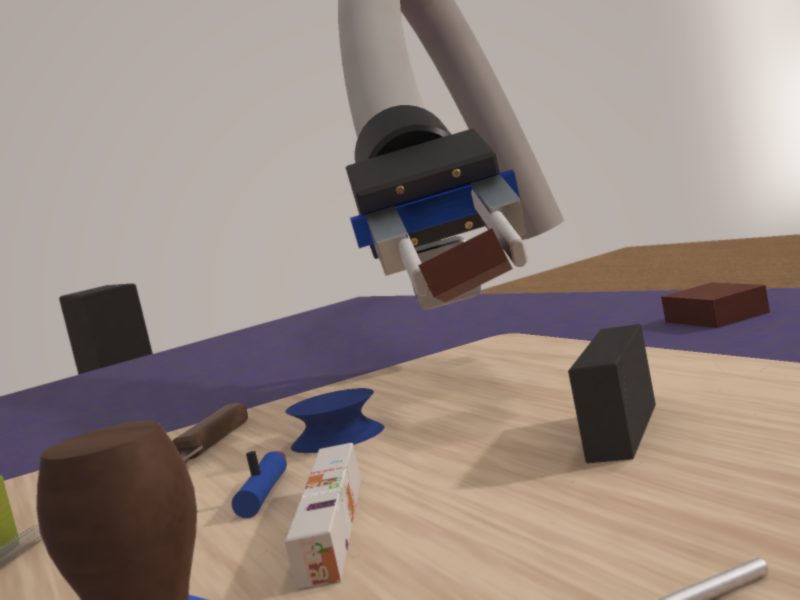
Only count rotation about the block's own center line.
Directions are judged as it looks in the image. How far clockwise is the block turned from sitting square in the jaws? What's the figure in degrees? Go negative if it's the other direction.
-9

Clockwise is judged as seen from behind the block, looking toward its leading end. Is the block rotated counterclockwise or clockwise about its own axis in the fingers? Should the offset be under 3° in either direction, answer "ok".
Clockwise
